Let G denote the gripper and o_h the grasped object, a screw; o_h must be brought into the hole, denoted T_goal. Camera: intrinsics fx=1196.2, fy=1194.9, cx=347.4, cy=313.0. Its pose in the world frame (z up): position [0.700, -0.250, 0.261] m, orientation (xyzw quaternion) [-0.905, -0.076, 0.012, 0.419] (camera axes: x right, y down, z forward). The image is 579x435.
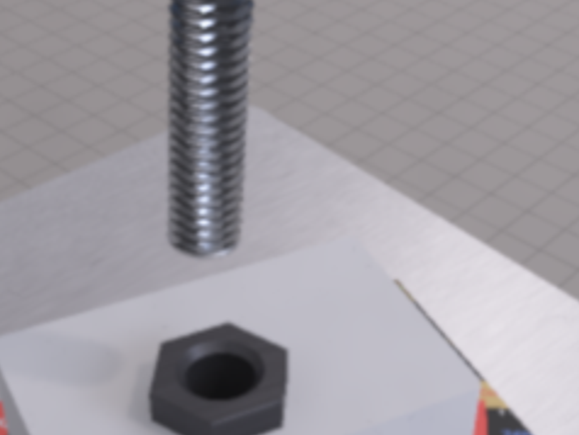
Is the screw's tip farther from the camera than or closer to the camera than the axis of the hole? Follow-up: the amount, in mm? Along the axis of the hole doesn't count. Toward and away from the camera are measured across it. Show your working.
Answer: Bottom at (203, 238), hole at (220, 369)
Gap along the axis ≈ 33.7 mm
Pushed straight in, it lands at (209, 355)
Its miss has a component of 14.9 px farther from the camera
Scale that way ≈ 2.96 px/mm
Offset = 14.9 / 2.96 = 5.0 mm
So: 5.0 mm farther
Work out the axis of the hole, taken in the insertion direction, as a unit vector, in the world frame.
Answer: [0.00, 0.00, -1.00]
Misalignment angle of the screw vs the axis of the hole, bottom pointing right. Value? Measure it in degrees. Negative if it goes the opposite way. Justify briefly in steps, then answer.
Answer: Bottom at (203, 238)
50 mm back along its center line: (210, 22)
If it were straight, that would be at (194, 22)
The difference has a component of 16.9 px right
At about 5.43 px/mm, that's 16.9 / 5.43 = 3.1 mm
Its back end leans asin(3.1 / 50) = 4° that way, so its bottom points left
So: -4
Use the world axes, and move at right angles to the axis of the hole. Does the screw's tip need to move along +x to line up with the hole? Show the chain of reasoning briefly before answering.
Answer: Move right ≈ 2.3 mm, along [0.97, 0.26, 0.00]
Move farther from the camera ≈ -5.0 mm, along [-0.26, 0.97, 0.00]
x: 2.3 × 0.97 + -5.0 × -0.26 = 3.5 mm
So: yes
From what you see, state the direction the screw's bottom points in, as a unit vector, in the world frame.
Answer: [-0.06, -0.02, -1.00]
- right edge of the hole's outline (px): (256, 368)
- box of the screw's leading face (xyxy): [169, 218, 237, 259]
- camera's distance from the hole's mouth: 27.4 cm
